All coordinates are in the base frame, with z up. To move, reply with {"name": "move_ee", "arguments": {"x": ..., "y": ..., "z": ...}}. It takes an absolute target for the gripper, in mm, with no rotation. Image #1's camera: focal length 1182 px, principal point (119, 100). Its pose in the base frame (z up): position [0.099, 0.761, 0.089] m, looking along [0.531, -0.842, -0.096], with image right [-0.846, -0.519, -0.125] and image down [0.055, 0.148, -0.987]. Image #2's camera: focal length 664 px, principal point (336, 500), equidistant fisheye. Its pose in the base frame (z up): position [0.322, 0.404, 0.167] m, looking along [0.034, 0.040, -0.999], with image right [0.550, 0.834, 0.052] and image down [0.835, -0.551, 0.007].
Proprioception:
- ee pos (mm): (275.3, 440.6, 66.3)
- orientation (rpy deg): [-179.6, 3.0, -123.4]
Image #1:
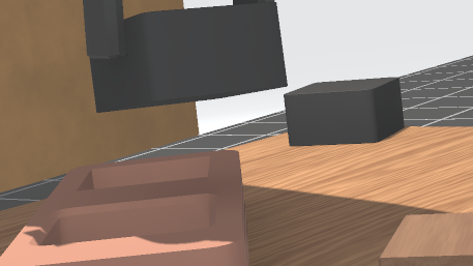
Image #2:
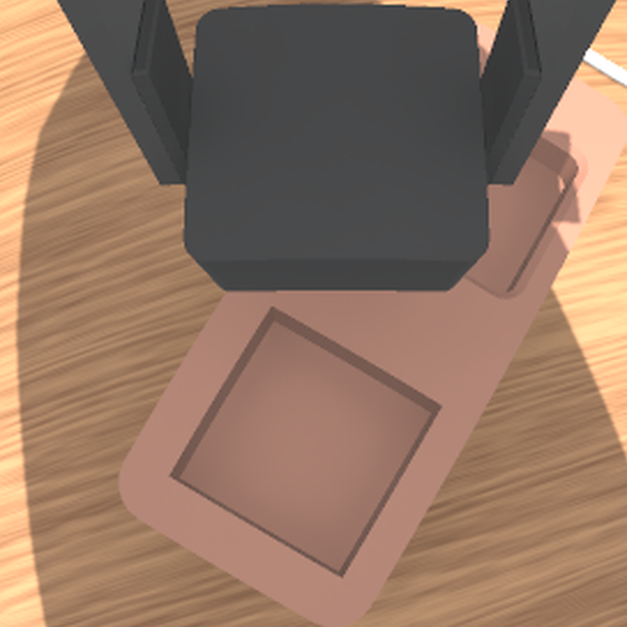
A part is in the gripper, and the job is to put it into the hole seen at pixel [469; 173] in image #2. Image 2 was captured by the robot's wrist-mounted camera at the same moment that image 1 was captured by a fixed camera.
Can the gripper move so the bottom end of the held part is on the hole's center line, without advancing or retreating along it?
{"name": "move_ee", "arguments": {"x": 279.3, "y": 478.4, "z": 66.3}}
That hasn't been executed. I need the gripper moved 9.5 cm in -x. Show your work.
Now at (275.3, 440.6, 66.3)
Move by (-95.0, 0.0, 0.0)
x: 275.3 - 95.0 = 180.3
y: 440.6 + 0.0 = 440.6
z: 66.3 + 0.0 = 66.3
=> {"name": "move_ee", "arguments": {"x": 180.3, "y": 440.6, "z": 66.3}}
